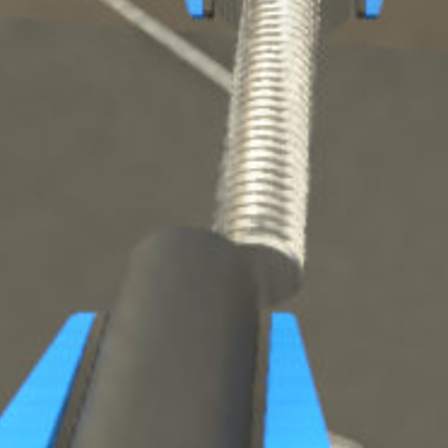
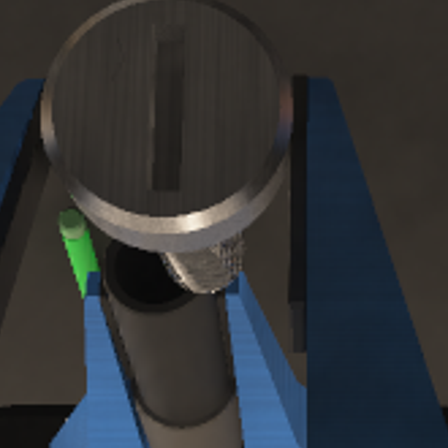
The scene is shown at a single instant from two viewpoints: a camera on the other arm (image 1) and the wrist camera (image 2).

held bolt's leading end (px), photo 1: [255, 276]
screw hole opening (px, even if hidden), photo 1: [191, 289]
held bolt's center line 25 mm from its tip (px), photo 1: [267, 145]
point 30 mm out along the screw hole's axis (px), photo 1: [209, 184]
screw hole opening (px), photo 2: [157, 264]
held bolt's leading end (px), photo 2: [204, 253]
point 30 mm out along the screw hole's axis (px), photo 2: [132, 162]
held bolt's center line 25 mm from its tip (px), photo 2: [195, 219]
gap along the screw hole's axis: 3.3 mm
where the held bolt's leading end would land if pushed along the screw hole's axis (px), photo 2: [206, 263]
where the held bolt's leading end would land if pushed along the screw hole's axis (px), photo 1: [253, 289]
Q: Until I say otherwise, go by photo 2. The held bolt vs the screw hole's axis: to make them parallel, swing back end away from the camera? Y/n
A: yes
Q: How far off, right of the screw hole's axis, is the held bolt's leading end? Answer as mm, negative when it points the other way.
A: 7.1
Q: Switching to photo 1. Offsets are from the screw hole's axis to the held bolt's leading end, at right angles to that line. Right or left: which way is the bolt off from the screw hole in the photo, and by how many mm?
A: Right, 7.2 mm
